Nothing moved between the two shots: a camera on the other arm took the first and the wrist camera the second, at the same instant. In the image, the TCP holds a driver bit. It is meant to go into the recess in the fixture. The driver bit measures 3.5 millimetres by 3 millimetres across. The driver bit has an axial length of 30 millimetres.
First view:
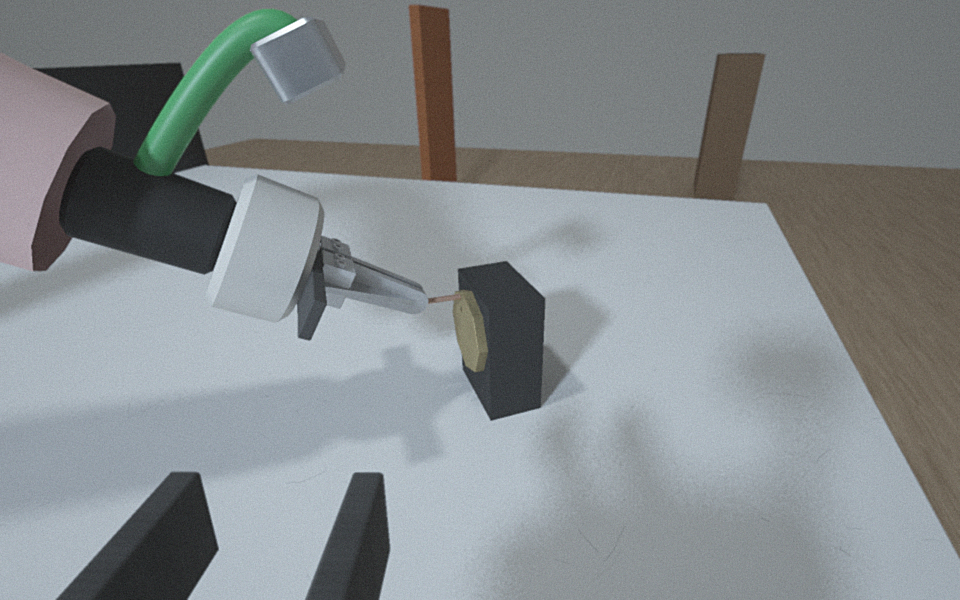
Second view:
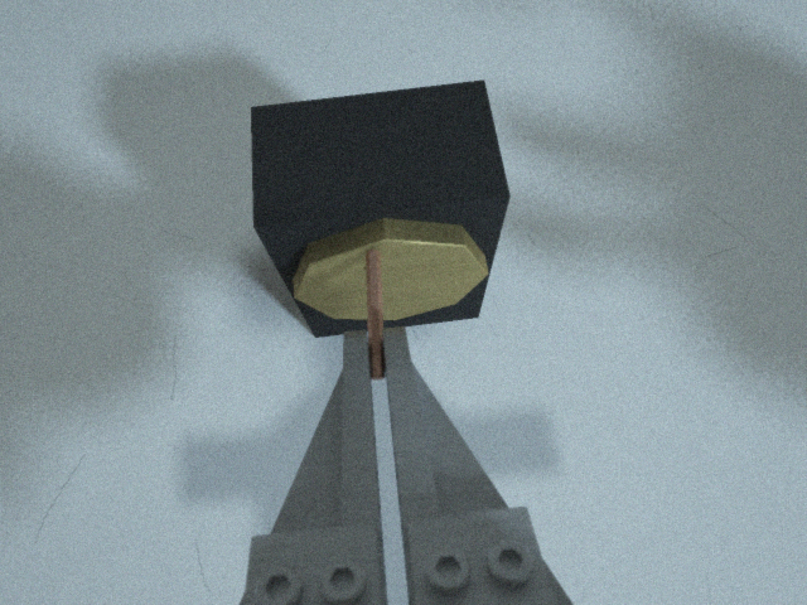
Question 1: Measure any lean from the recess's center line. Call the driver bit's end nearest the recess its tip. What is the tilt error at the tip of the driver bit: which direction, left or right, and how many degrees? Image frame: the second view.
Right, 3.8°
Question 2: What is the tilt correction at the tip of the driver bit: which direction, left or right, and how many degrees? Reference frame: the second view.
Left, 3.8°
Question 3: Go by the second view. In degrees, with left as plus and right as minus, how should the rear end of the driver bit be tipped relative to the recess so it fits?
-3.8°
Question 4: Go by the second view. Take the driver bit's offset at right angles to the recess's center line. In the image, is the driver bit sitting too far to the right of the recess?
Yes
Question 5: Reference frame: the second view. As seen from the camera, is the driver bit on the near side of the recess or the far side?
near
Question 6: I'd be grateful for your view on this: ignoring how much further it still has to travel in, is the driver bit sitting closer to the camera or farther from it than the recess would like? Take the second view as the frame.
closer
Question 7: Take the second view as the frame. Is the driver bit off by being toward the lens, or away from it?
Toward the lens, 9.2 mm.
